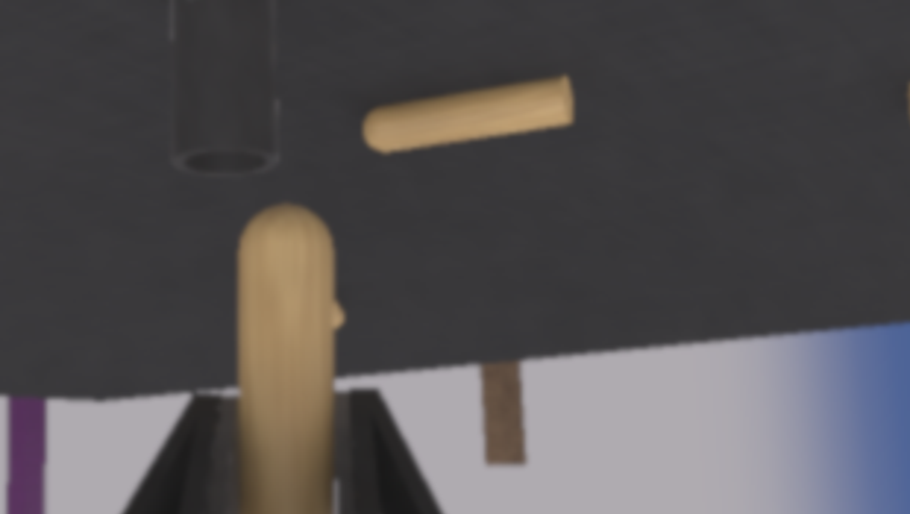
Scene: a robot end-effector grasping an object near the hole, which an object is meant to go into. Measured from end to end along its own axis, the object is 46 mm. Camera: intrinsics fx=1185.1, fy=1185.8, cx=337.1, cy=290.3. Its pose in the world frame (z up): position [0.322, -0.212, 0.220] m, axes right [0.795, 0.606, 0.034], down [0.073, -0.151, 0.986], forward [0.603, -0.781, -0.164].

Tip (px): x=286, y=206
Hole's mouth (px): x=225, y=162
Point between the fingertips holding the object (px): x=287, y=428
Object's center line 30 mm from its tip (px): x=287, y=489
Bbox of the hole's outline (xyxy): [182, 150, 267, 173]
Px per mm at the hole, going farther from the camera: 2.2
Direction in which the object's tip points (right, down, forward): [-0.01, -0.99, 0.13]
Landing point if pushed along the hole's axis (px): x=283, y=118
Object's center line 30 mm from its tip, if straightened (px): x=294, y=489
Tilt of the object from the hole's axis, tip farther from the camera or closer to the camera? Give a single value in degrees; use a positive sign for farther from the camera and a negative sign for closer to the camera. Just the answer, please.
-2
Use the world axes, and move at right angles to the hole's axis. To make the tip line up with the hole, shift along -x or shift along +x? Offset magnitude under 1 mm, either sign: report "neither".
+x
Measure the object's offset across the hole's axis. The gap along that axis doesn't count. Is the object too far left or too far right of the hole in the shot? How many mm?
Right, 7 mm
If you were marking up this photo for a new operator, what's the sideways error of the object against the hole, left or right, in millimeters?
Right, 7 mm
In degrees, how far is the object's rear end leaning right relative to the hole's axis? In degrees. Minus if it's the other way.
-1
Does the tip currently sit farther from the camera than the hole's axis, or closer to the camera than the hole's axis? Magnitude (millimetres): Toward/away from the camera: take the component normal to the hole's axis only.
Closer, 17 mm
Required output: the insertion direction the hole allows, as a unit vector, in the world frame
[0.00, 0.00, -1.00]
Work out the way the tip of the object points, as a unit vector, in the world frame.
[0.00, 0.04, -1.00]
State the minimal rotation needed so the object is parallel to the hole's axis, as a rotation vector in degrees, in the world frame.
[-3, 0, 0]
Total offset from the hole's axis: 18 mm
